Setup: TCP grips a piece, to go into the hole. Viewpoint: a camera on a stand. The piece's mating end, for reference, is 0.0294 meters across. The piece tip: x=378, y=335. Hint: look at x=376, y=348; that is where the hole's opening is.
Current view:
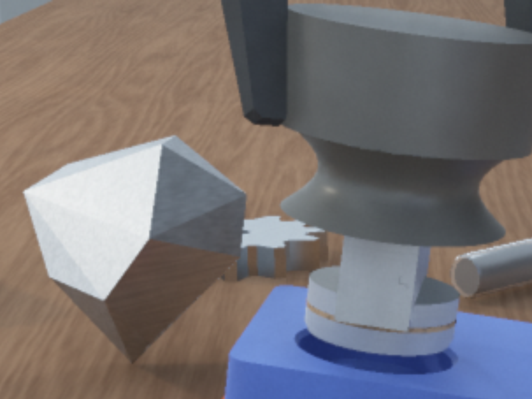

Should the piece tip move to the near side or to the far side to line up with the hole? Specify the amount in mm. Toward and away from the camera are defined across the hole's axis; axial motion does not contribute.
0 mm

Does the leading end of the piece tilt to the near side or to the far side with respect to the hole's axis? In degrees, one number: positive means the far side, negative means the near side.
-1

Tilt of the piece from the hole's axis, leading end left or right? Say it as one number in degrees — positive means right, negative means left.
0

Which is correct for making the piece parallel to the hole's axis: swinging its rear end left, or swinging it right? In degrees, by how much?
0°
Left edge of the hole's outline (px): x=299, y=337
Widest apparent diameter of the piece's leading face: 142 px
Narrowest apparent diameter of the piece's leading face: 36 px
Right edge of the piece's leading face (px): x=448, y=344
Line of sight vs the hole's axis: 74°
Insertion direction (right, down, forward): [-0.13, 0.92, 0.37]
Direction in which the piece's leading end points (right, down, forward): [-0.12, 0.93, 0.35]
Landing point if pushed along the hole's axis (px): x=376, y=348
